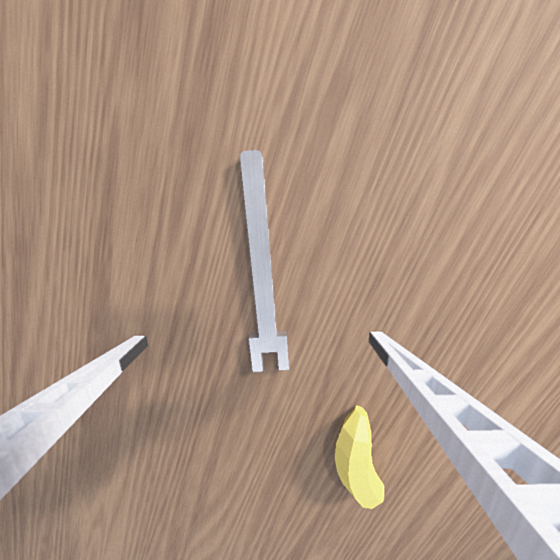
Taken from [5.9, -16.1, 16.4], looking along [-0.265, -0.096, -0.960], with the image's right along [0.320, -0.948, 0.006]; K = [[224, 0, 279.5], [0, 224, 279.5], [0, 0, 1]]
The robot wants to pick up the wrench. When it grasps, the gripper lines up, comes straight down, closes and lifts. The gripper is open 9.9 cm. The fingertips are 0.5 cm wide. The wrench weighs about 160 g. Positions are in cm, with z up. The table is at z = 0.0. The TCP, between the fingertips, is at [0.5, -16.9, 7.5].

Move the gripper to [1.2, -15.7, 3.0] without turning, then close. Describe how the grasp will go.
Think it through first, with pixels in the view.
Open fingertips: [170, 286] and [328, 284]
Their height above the table: 3.0 cm
Way in: clear.
Between the pads: nothing. They close 2.2 cm short of it.
Answer: The fingers miss it, and close on air.

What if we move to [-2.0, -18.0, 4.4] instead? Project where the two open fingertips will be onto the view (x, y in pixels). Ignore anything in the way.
[186, 352] and [347, 349]

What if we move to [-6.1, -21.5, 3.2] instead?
[228, 401] and [364, 398]
